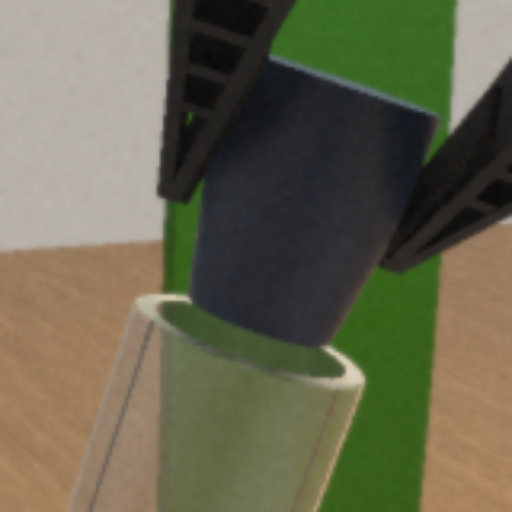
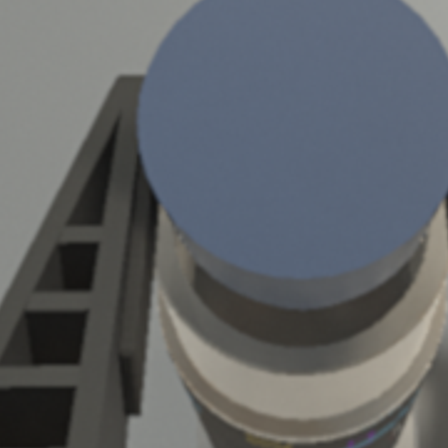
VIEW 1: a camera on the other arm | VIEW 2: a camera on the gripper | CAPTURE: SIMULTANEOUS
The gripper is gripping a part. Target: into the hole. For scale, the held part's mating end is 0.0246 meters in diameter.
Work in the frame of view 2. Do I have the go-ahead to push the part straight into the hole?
Yes. It's lined up and straight, so push it straight in.
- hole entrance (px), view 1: (251, 337)
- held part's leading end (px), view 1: (259, 318)
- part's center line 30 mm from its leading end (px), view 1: (338, 90)
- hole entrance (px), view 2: (301, 220)
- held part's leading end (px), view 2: (302, 213)
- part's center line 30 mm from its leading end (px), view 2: (301, 122)
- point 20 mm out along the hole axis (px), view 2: (300, 165)
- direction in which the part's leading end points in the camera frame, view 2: [-0.01, 0.29, 0.96]
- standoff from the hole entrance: 2.7 mm
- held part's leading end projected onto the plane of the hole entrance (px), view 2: (302, 220)
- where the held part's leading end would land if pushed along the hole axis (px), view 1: (252, 338)
